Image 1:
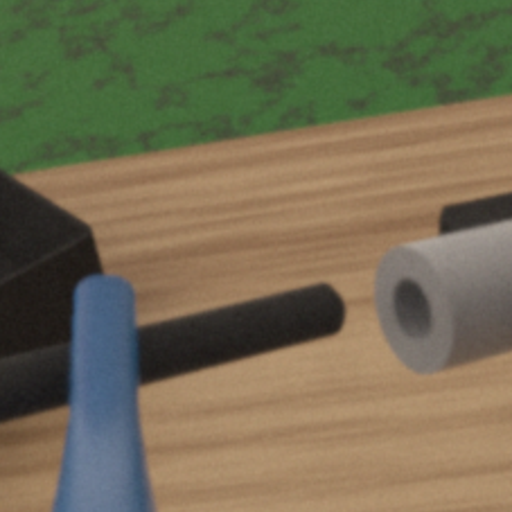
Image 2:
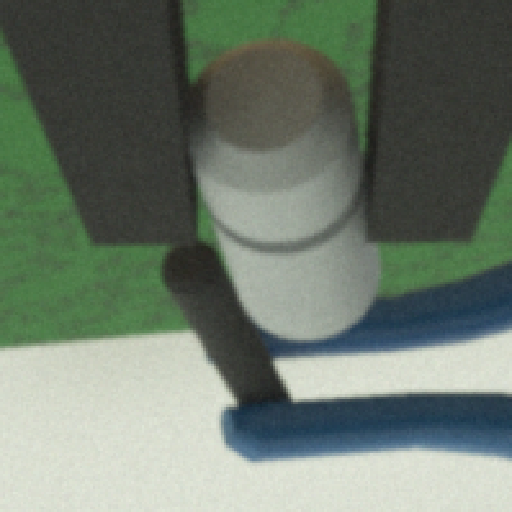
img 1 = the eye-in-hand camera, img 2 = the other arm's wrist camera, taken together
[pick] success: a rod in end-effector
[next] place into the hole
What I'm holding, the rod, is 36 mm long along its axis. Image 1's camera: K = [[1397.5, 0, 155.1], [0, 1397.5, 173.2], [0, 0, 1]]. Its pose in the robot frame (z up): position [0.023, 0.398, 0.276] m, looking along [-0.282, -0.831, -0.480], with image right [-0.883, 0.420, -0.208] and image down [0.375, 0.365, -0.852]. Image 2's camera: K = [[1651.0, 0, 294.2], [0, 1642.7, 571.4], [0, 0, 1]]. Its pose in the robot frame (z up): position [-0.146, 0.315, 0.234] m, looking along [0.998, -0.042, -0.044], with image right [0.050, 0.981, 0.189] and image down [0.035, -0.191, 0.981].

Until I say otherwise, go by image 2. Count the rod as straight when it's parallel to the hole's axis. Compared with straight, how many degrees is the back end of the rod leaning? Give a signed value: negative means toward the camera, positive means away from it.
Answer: -3°
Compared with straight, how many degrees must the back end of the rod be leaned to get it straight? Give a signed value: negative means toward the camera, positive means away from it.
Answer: +3°
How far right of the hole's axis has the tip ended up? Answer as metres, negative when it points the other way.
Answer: -0.008
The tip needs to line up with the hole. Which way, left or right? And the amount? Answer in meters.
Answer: Right, 0.008 m
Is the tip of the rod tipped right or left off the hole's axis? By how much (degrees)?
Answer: Left, 4°
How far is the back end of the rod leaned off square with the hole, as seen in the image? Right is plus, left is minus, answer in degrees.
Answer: 4°
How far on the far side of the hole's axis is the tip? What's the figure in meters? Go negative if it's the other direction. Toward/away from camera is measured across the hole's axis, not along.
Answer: 0.005
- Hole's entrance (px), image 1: (412, 310)
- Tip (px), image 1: (335, 306)
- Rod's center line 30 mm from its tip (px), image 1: (28, 384)
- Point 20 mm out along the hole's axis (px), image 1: (197, 363)
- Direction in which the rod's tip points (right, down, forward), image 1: [0.86, -0.15, 0.49]
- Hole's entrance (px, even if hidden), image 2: (308, 273)
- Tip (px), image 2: (187, 262)
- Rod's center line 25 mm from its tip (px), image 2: (258, 390)
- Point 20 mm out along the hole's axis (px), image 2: (334, 376)
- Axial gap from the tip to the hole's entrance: 0.001 m
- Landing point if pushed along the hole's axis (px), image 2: (184, 253)
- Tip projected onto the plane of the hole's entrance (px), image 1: (348, 303)
